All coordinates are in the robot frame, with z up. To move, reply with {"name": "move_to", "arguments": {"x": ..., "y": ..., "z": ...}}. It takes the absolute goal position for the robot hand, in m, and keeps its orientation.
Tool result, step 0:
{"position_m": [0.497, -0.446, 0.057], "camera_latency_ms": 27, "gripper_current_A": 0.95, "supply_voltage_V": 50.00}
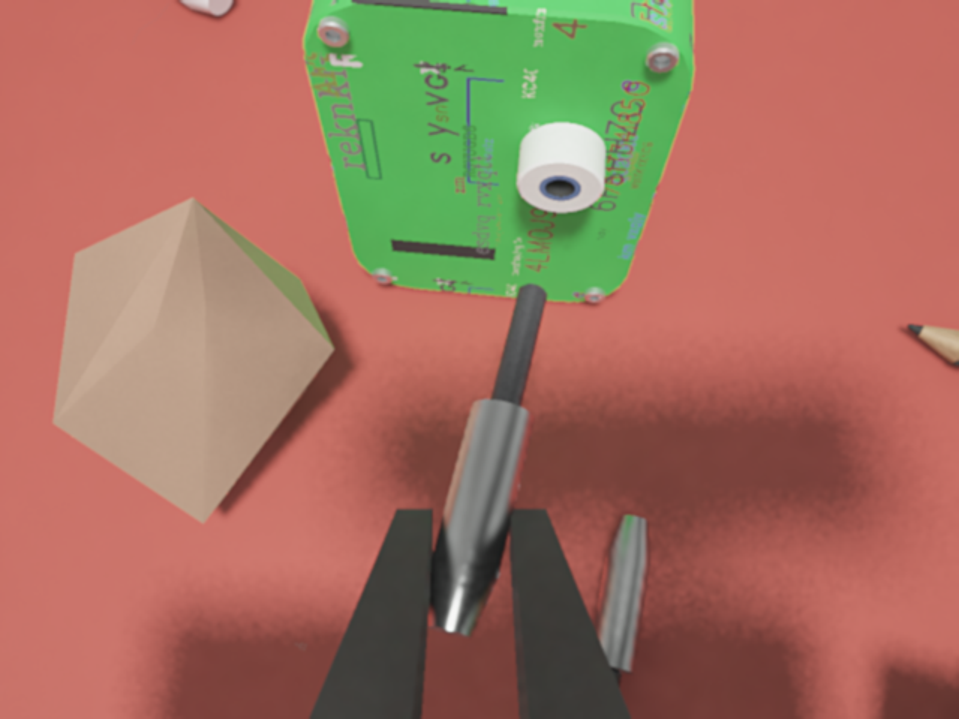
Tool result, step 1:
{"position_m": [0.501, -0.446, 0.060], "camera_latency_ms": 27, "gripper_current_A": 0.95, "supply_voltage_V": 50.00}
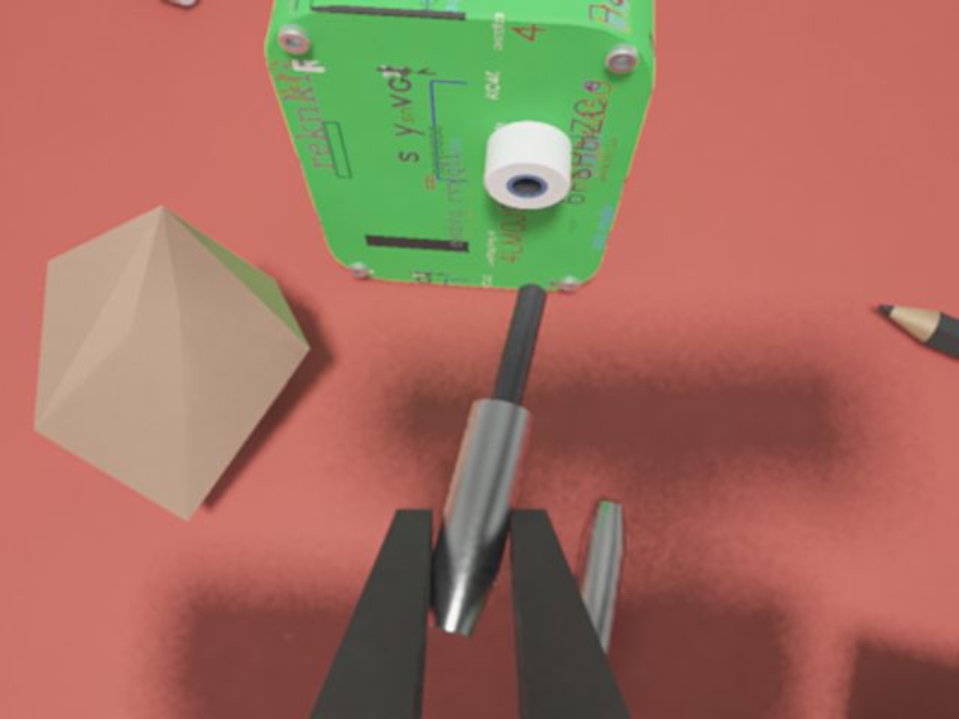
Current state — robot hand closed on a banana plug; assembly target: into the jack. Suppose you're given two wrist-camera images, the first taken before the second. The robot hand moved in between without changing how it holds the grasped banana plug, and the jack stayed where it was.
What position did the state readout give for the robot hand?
[0.501, -0.446, 0.060]

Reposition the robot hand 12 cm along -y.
{"name": "move_to", "arguments": {"x": 0.501, "y": -0.566, "z": 0.060}}

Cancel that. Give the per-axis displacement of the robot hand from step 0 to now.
[0.004, 0.000, 0.003]

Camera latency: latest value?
27 ms
